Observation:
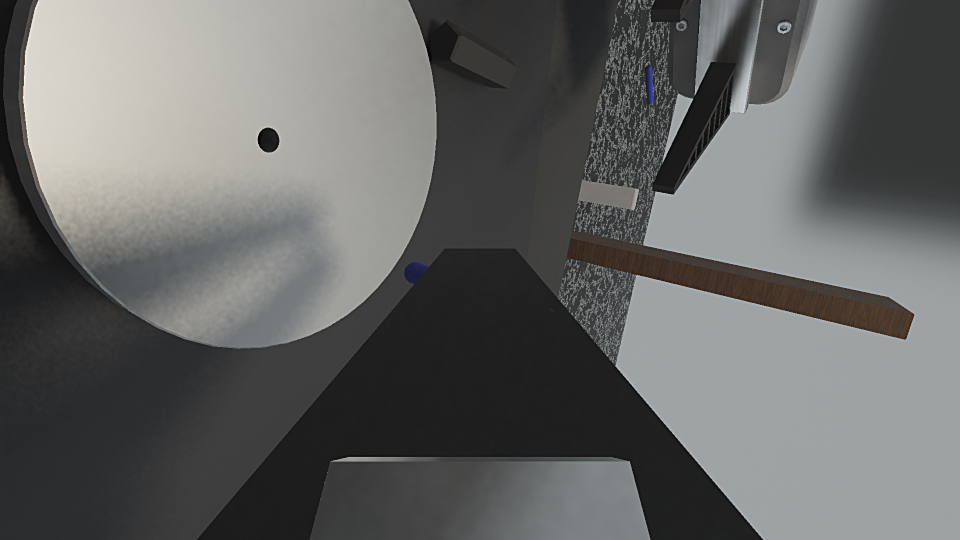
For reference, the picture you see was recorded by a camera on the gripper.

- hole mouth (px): (268, 140)
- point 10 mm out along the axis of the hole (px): (299, 145)
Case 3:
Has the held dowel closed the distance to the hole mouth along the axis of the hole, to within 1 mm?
no
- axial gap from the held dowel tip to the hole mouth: 31 mm
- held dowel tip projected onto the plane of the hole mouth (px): (308, 239)
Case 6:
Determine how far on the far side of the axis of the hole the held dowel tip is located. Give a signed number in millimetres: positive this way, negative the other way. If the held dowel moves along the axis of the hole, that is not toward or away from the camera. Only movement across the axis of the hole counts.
16
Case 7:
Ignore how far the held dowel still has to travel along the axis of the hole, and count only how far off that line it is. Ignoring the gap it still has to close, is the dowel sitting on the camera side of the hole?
No
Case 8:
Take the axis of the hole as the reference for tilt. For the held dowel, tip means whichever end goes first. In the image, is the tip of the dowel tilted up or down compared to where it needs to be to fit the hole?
up
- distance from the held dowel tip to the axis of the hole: 25 mm
